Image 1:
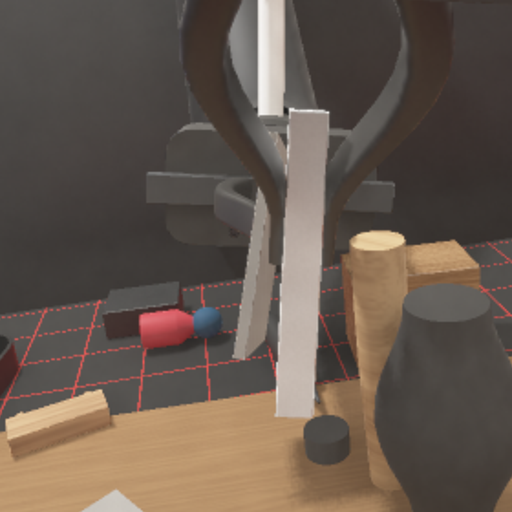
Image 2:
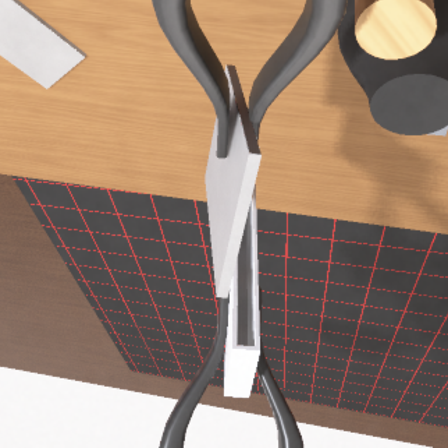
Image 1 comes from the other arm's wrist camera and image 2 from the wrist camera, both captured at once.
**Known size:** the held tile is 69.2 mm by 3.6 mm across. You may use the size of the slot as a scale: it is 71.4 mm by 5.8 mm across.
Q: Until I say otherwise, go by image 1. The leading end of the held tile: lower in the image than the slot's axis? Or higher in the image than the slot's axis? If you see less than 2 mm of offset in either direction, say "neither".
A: Lower
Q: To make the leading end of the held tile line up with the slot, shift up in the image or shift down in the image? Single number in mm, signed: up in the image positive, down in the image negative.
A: +3.0
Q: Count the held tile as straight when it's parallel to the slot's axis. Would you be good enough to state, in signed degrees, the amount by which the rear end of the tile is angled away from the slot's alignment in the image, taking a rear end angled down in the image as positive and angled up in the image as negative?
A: +13°
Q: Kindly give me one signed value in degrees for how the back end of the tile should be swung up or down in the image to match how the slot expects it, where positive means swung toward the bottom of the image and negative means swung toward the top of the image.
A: -13°
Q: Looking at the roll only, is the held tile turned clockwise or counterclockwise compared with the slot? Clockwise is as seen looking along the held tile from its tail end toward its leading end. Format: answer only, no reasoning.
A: Counterclockwise
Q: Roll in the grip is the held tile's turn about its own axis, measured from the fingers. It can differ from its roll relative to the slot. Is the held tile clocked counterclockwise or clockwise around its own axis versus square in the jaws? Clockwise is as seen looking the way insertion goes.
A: Counterclockwise
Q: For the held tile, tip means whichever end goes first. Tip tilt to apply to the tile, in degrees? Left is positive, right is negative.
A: -5°
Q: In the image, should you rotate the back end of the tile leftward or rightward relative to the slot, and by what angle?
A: Leftward, 5°
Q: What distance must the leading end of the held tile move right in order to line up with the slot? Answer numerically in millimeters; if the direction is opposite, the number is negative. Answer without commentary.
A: +13.0
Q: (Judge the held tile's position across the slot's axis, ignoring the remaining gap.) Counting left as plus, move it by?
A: -13.0 mm
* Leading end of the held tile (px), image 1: [255, 244]
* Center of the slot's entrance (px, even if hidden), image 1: [299, 240]
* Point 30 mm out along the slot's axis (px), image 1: [297, 222]
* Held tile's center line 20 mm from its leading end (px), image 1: [263, 245]
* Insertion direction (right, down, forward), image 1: [0.02, 0.14, -0.99]
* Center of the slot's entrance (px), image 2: [245, 254]
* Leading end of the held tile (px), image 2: [214, 228]
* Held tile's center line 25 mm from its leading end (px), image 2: [226, 172]
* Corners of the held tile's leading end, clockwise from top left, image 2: [204, 177], [212, 178], [227, 298], [216, 297]
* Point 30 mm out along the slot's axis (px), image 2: [254, 200]
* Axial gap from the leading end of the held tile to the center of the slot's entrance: 9.4 mm
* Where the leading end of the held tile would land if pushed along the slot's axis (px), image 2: [212, 244]
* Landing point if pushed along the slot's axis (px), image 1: [254, 250]
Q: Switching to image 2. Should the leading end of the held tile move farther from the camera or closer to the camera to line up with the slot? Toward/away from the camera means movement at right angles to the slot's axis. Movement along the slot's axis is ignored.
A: Closer
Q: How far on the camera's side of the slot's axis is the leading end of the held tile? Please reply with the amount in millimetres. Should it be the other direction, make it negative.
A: -2.4
